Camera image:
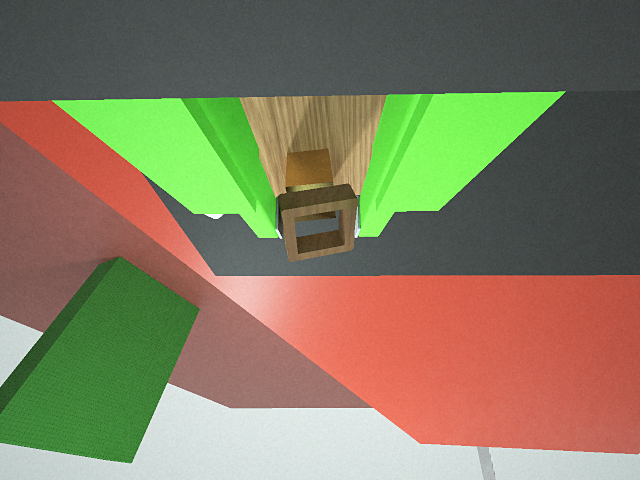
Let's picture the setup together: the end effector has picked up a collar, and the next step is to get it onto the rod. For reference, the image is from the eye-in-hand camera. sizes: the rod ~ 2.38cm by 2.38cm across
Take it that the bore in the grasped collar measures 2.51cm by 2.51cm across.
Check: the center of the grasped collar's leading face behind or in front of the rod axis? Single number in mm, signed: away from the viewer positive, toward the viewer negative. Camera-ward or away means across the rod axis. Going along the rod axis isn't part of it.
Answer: 4.6
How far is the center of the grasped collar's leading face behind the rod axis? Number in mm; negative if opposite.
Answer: 4.6
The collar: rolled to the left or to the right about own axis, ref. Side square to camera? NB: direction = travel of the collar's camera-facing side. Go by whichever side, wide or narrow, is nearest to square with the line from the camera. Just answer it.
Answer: Right
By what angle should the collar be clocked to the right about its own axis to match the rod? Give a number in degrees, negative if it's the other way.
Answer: -4
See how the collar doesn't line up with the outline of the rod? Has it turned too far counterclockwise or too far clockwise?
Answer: clockwise
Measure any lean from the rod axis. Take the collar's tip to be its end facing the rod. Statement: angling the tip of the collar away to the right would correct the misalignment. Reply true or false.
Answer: true
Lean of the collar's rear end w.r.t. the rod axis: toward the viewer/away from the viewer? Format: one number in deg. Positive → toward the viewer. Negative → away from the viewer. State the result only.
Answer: 0
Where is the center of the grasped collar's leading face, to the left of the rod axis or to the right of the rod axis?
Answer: Right
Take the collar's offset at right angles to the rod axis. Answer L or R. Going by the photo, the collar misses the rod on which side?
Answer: R
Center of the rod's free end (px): (311, 203)
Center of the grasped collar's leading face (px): (315, 216)
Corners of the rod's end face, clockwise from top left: (285, 186), (333, 181), (335, 217), (293, 222)
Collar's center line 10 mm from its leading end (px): (320, 229)
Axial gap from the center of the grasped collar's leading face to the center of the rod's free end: 5.3 mm
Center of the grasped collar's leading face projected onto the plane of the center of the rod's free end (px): (315, 209)
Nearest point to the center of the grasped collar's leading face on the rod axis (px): (312, 209)
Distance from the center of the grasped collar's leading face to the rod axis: 4.8 mm
